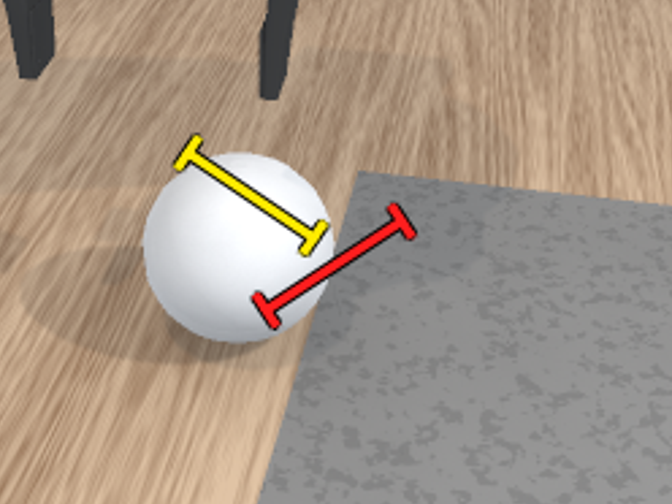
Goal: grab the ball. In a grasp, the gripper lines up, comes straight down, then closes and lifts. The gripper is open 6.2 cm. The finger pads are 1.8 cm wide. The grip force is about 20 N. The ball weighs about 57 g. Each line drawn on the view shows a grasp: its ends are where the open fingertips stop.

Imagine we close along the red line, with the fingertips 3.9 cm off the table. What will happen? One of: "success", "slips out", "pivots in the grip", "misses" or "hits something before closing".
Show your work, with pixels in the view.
Open fingertips: (266, 310) and (401, 221)
Way in: clear.
Between the pads: nothing. They close 0.2 cm to the side of it.
Answer: misses
